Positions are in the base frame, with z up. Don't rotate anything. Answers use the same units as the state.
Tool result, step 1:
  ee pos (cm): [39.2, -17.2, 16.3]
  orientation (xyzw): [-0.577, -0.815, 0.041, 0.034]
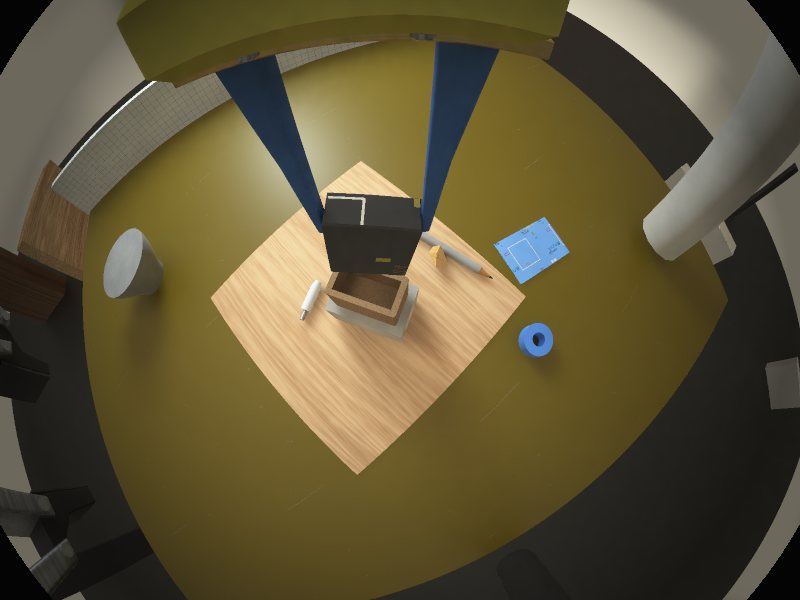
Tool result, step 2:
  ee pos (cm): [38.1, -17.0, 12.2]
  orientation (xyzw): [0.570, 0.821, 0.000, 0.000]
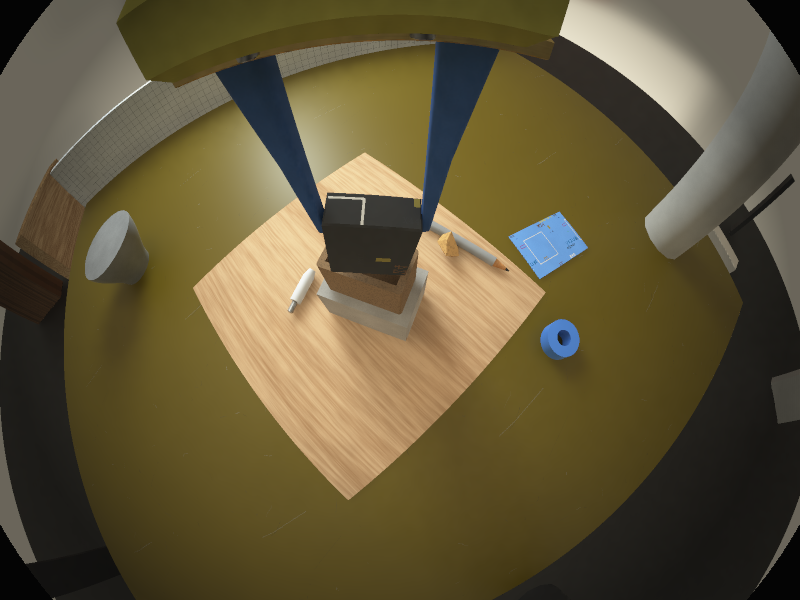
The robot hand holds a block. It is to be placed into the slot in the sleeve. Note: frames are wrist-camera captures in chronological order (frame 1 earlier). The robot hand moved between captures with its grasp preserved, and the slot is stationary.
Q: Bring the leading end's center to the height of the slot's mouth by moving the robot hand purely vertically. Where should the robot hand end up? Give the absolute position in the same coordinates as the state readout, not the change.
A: [38.1, -17.0, 11.6]
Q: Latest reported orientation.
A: [0.570, 0.821, 0.000, 0.000]
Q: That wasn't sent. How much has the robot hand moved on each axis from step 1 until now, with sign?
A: [-1.1, 0.2, -4.1]
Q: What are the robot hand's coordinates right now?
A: [38.1, -17.0, 12.2]
